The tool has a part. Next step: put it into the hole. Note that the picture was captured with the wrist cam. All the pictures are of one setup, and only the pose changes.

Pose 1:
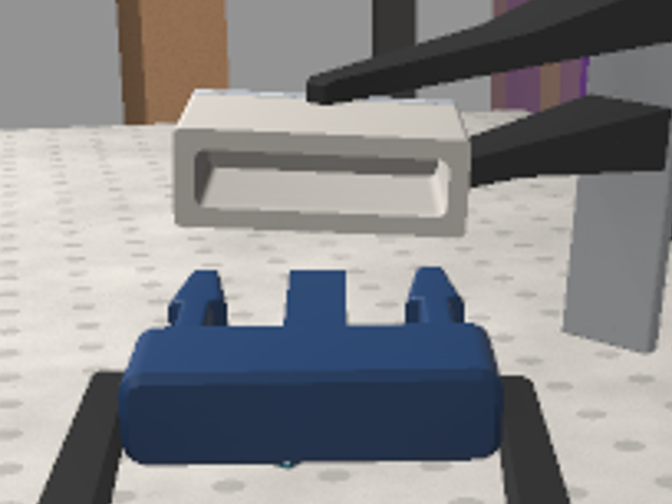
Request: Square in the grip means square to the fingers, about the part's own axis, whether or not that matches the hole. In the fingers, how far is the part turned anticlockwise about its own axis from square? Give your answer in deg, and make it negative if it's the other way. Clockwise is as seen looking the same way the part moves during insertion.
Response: 2
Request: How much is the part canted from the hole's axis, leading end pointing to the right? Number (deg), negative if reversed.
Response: 0
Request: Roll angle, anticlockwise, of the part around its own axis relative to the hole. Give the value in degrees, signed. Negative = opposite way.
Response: 3
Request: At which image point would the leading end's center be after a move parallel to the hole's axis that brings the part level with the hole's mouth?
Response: (321, 232)
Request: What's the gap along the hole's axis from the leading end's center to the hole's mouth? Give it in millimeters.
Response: Can't tell exactly from nearly end-on: about 23 to 46 mm. A look from the side would settle it.

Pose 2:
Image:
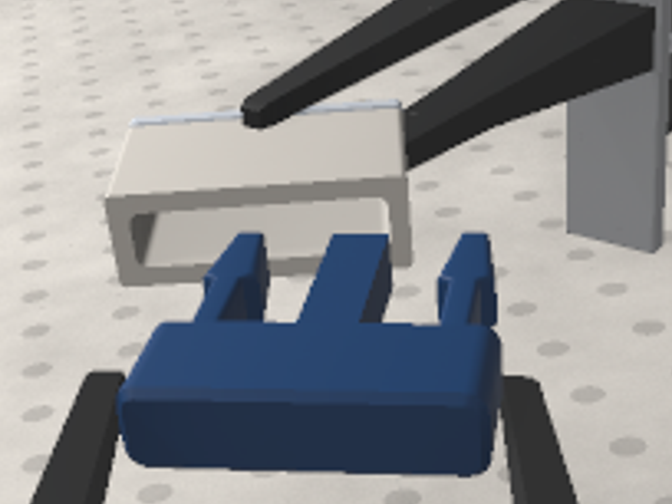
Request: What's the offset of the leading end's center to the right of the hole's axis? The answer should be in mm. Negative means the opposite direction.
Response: 14.2
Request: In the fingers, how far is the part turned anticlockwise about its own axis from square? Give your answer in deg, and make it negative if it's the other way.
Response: 6
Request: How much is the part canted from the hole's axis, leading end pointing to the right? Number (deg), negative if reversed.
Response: 10
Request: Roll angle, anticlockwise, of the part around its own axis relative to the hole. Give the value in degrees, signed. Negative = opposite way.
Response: 0
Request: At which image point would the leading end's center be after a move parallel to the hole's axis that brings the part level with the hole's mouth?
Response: (363, 181)
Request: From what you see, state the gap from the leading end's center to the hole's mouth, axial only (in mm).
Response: 23.8

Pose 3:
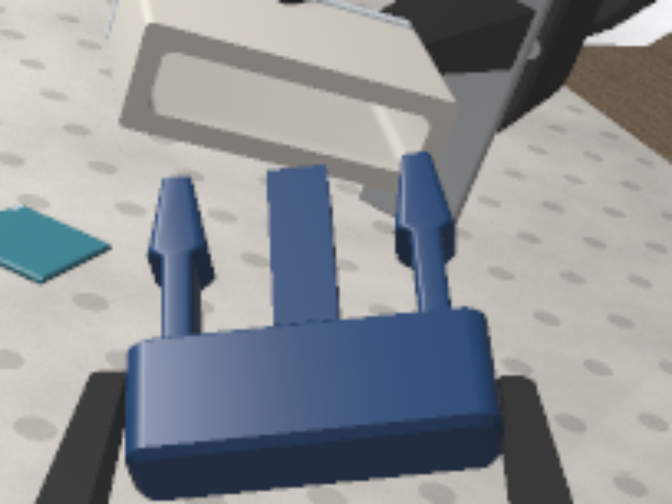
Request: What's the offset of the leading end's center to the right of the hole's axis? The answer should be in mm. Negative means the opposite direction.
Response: -2.4
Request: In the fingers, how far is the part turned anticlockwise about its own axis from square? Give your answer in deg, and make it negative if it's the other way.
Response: 5
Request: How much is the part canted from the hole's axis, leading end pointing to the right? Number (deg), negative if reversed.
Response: 12
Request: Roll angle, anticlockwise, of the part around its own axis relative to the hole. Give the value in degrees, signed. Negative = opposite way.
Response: 27
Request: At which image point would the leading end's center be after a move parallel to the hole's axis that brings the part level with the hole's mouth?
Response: (277, 124)
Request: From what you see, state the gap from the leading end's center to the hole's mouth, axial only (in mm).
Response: 17.3

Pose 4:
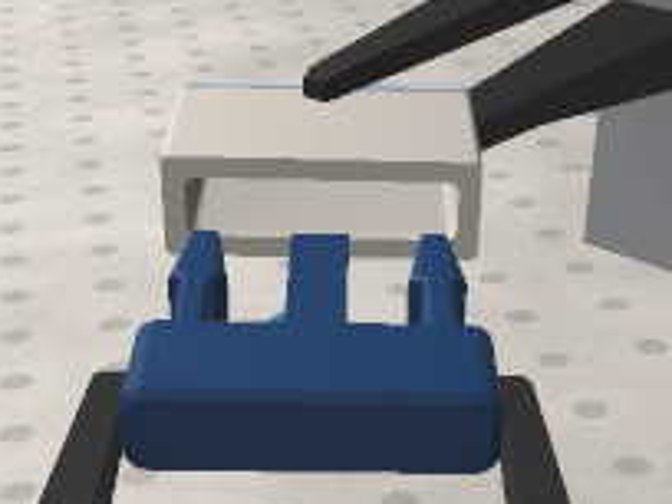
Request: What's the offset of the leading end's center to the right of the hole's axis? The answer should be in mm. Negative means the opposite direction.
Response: 0.0
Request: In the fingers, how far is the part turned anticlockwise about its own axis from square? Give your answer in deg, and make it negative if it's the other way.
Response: 0
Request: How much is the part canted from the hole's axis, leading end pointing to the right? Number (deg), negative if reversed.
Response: 0
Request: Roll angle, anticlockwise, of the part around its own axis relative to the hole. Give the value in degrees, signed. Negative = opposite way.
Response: 0
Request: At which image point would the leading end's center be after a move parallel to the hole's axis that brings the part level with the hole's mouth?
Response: (322, 209)
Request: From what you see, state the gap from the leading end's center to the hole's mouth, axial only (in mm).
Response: 14.6

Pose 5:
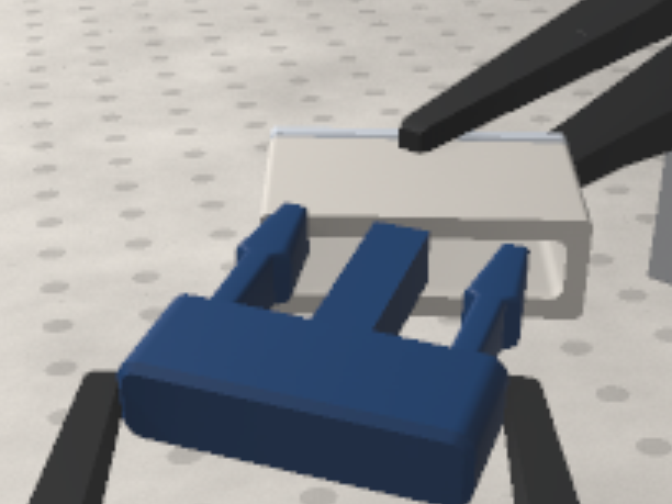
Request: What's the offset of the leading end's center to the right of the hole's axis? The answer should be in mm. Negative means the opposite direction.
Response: -2.8
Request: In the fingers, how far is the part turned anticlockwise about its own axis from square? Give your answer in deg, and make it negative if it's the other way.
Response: 1
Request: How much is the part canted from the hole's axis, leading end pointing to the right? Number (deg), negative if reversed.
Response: 19
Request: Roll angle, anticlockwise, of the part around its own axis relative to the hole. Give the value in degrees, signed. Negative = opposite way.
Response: 0
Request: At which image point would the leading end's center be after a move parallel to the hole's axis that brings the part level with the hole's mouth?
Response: (401, 229)
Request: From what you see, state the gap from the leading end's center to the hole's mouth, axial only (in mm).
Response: 5.7

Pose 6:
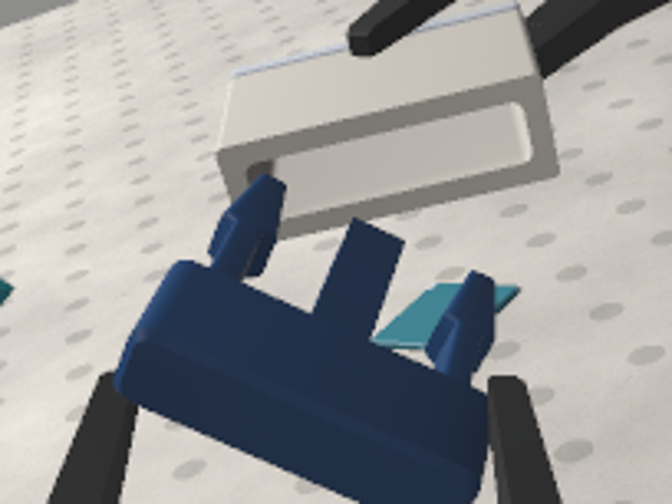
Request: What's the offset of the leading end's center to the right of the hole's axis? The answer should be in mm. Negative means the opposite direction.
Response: -2.9
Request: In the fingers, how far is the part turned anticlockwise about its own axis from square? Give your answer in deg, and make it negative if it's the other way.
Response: -21
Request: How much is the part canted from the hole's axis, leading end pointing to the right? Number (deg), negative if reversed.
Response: 12
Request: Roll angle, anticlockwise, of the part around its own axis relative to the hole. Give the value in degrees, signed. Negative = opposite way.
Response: -37
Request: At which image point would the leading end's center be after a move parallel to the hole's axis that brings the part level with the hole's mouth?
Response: (368, 212)
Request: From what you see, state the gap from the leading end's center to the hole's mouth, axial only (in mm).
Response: 10.8

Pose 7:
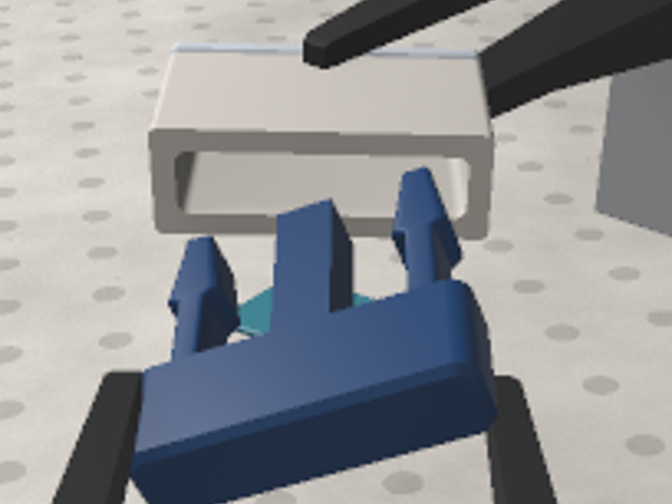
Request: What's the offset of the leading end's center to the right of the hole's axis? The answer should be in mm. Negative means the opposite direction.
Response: -0.6
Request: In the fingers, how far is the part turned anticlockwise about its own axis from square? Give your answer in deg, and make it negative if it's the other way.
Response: 22
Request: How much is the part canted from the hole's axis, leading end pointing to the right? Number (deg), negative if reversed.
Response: -1
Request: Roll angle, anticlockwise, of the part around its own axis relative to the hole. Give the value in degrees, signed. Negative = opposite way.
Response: 22
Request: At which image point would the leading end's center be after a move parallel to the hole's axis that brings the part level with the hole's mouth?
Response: (316, 210)
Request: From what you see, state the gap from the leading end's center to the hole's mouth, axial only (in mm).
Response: 4.8
